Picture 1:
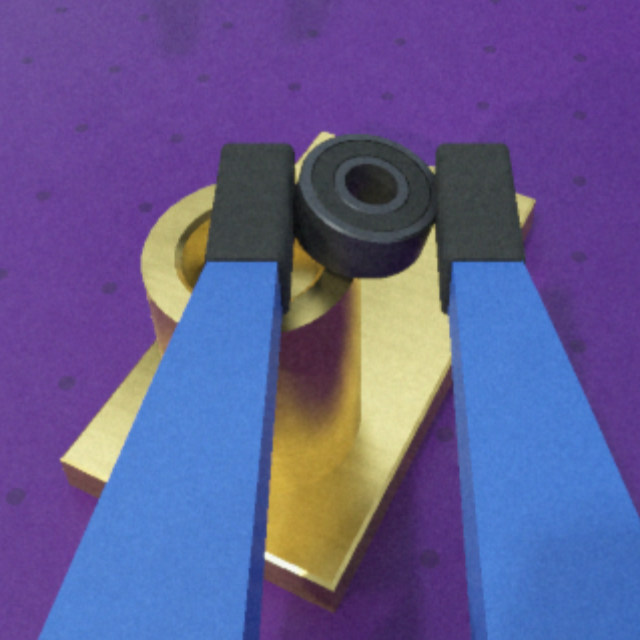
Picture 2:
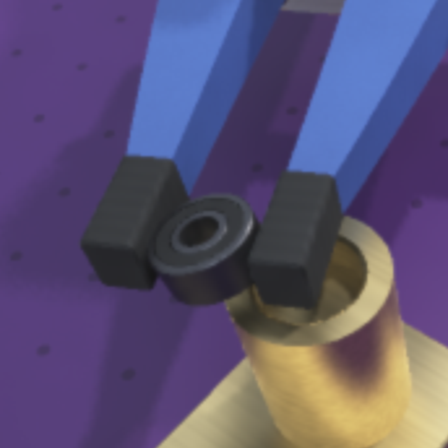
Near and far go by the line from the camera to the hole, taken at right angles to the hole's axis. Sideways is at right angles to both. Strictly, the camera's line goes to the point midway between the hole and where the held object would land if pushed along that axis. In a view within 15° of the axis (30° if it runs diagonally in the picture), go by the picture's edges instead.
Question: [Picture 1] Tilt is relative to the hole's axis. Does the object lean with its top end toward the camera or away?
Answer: toward
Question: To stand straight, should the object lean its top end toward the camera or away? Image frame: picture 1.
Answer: away
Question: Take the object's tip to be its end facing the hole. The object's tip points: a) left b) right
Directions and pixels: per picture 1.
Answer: a
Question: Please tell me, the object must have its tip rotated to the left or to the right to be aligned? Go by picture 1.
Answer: To the right.
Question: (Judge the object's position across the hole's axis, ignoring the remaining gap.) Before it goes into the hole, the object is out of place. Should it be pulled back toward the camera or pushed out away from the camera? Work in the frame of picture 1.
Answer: Pulled back
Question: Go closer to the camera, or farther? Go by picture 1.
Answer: Closer.
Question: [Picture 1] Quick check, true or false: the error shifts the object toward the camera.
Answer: False
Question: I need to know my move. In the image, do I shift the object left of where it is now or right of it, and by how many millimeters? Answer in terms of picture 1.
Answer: Left of it, 13.8 mm
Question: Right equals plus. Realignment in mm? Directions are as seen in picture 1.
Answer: -13.8 mm
